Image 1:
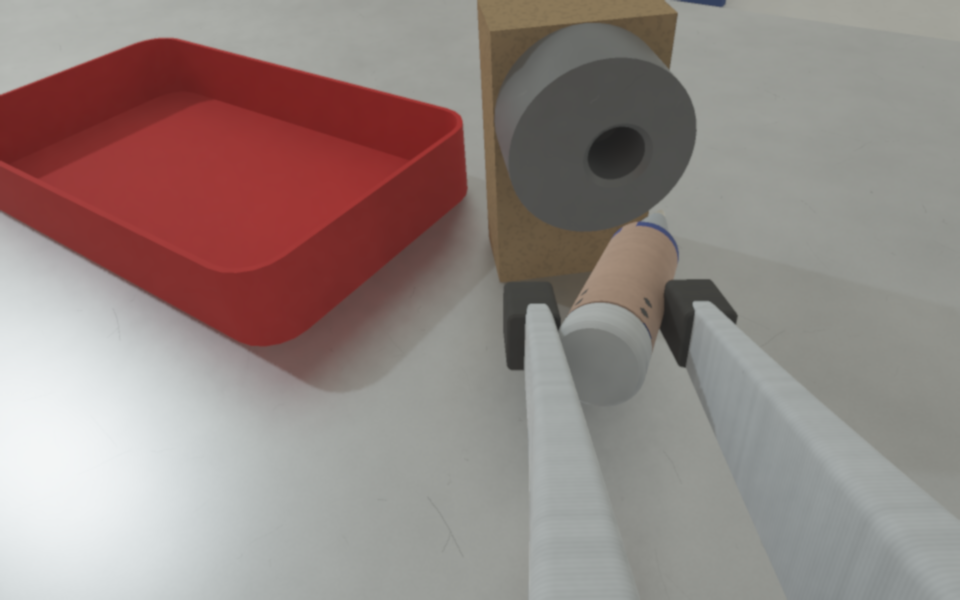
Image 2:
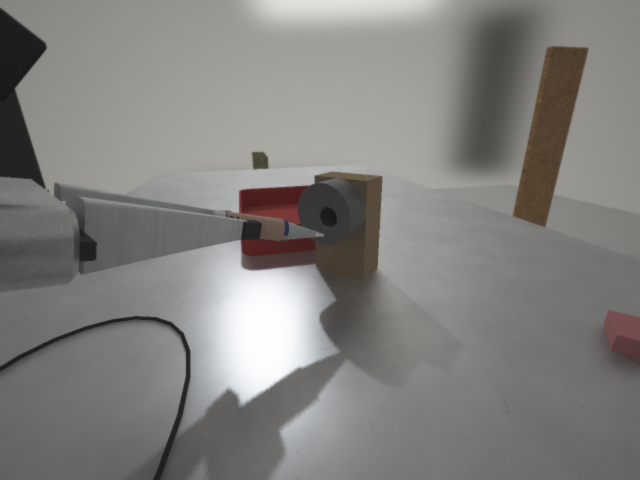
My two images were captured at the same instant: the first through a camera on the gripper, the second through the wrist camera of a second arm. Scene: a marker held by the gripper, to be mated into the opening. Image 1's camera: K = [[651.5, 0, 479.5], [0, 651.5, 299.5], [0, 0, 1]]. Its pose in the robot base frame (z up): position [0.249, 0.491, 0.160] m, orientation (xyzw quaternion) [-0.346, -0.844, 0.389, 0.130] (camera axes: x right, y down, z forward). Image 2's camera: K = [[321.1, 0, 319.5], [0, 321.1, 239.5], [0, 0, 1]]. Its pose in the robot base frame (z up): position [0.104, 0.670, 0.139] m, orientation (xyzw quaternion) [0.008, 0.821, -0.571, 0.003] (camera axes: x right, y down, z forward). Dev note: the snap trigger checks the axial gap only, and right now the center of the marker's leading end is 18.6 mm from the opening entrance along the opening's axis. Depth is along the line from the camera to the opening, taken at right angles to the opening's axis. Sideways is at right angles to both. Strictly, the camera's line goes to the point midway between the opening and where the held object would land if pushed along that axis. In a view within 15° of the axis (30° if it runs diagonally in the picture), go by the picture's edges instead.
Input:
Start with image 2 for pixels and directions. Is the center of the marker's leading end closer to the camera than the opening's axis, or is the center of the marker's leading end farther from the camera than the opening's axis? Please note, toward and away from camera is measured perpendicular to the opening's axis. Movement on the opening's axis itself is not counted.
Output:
closer

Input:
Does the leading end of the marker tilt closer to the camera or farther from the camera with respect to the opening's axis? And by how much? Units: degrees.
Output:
17 degrees closer

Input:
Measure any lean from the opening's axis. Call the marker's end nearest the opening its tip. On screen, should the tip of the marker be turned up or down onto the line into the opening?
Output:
up
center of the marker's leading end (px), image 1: [661, 212]
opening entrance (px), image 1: [618, 156]
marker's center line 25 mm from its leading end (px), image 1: [649, 239]
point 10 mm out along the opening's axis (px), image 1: [627, 172]
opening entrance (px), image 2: [327, 217]
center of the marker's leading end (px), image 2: [323, 235]
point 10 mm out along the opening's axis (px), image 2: [320, 220]
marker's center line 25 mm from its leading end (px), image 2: [297, 232]
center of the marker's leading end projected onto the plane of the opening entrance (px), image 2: [335, 229]
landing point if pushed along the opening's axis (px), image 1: [641, 180]

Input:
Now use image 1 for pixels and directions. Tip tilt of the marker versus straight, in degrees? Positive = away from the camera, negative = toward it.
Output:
+29°
